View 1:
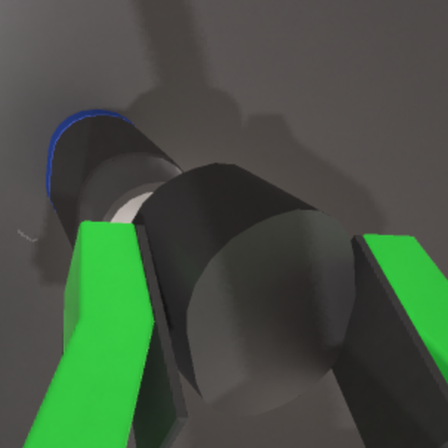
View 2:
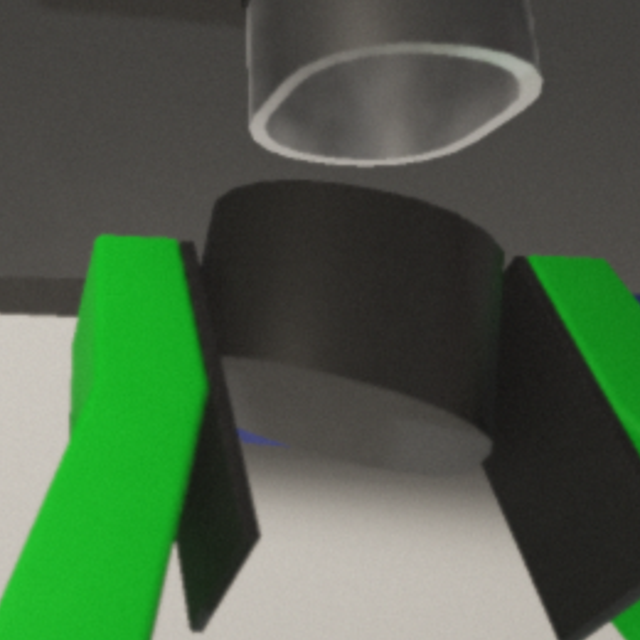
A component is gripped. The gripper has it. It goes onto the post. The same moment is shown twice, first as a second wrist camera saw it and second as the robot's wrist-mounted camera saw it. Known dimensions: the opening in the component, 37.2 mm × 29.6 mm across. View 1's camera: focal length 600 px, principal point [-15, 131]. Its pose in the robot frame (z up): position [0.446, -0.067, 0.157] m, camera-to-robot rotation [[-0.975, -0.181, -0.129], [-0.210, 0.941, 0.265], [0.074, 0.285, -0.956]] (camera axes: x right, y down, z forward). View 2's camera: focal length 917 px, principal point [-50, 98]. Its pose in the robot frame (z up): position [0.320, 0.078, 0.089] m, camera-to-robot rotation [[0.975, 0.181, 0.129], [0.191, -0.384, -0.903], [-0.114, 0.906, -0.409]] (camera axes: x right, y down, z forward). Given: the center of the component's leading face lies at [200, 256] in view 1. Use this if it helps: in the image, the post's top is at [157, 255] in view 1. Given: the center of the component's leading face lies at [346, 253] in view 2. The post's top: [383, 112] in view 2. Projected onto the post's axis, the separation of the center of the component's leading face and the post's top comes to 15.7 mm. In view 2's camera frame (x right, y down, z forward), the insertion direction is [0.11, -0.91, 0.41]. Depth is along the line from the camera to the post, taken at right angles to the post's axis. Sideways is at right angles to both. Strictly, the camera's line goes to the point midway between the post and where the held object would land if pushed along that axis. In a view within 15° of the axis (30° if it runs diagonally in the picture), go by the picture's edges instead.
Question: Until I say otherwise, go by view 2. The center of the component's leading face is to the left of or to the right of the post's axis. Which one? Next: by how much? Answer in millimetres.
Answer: 5 mm left

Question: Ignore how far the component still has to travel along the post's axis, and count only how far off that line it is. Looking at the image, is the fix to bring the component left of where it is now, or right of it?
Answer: The fix is to bring it right.

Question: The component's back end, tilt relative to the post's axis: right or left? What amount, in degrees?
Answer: 10 deg left

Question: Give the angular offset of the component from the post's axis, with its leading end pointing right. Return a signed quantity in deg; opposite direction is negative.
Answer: 10

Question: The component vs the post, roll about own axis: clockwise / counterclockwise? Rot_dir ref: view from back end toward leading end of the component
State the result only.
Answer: counterclockwise

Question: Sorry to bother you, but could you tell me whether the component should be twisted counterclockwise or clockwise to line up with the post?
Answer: Clockwise

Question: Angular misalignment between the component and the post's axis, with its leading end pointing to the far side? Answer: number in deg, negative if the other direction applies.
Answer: 7

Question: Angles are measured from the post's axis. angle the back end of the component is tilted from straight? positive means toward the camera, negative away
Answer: +7°

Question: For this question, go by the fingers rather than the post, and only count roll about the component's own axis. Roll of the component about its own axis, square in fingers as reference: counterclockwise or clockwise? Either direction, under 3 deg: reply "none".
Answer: counterclockwise

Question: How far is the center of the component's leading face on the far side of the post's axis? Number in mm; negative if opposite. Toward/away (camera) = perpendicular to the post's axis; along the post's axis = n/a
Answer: 7

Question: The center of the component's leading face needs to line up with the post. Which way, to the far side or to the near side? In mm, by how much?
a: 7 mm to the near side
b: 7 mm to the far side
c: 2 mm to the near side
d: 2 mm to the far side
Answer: a
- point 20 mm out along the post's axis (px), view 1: [193, 305]
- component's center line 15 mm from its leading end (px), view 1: [252, 300]
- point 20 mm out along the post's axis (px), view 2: [397, 274]
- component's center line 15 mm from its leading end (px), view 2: [328, 372]
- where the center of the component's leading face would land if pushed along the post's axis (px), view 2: [338, 136]
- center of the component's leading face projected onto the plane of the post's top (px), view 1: [170, 222]
